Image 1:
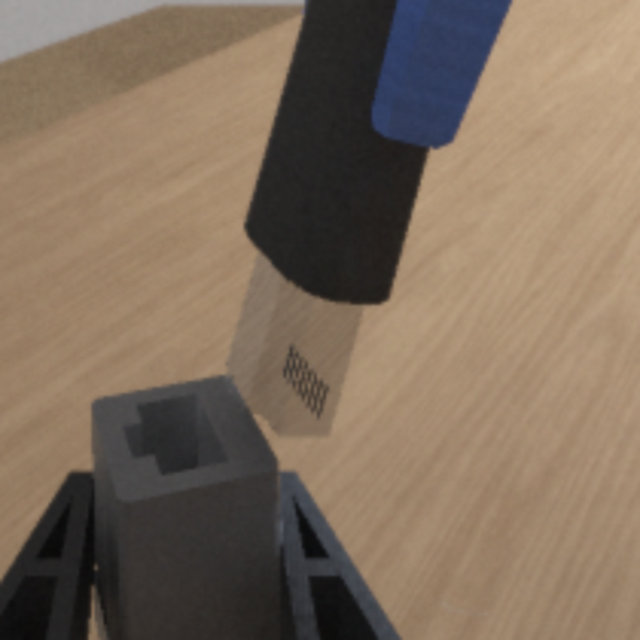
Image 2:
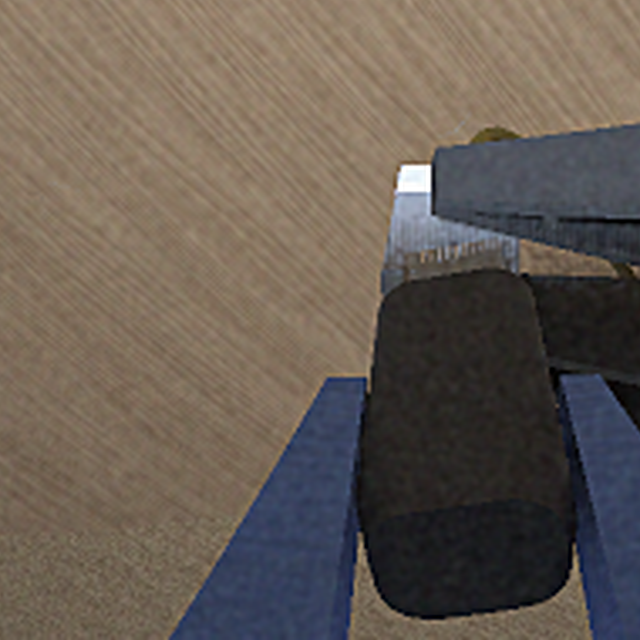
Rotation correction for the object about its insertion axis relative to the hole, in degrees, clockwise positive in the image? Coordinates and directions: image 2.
+10
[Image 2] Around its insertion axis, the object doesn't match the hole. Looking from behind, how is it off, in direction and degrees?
Counter-clockwise by 10°
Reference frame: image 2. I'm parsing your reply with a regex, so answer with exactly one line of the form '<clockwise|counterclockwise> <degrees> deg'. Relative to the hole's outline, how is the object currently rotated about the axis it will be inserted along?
counterclockwise 10 deg
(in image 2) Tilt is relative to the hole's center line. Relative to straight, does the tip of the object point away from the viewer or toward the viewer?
away
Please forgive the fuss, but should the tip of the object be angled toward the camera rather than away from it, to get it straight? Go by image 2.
Yes
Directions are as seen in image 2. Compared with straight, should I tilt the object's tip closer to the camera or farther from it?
Closer to the camera.
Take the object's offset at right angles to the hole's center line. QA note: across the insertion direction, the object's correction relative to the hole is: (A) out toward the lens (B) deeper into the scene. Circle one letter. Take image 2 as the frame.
B
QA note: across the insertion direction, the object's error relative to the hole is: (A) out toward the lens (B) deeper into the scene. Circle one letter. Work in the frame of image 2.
A
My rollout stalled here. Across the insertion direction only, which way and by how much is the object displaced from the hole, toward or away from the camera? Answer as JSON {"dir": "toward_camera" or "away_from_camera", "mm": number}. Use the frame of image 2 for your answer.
{"dir": "toward_camera", "mm": 10.6}
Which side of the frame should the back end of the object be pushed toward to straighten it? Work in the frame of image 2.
Left
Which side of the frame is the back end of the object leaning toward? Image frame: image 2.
Right
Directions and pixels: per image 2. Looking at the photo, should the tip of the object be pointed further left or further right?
It should be pointed further right.
